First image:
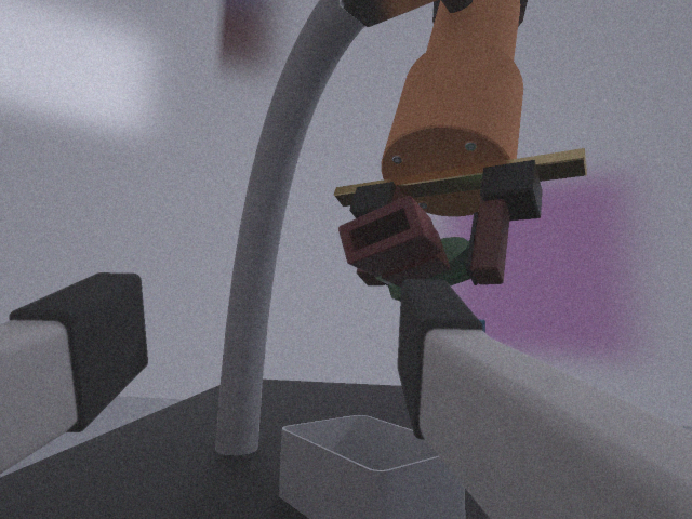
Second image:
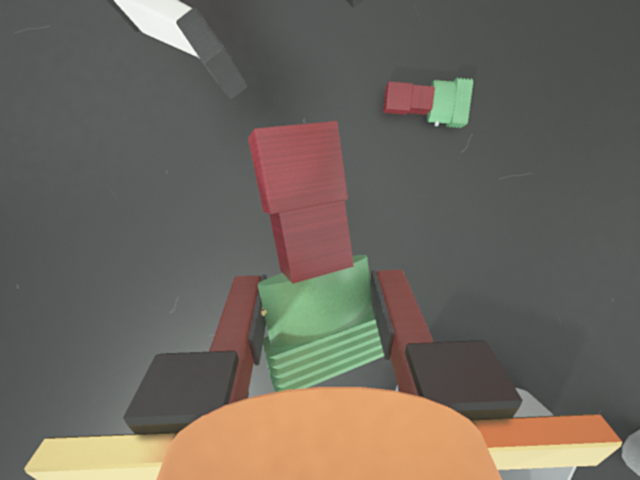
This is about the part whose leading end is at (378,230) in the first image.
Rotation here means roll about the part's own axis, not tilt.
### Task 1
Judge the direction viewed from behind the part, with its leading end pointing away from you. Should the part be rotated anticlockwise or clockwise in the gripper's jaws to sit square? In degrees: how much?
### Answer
20° anticlockwise
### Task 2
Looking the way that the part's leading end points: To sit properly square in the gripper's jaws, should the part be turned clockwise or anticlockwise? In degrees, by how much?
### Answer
20° anticlockwise
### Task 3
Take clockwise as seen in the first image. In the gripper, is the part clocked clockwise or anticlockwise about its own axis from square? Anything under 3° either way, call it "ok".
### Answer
anticlockwise
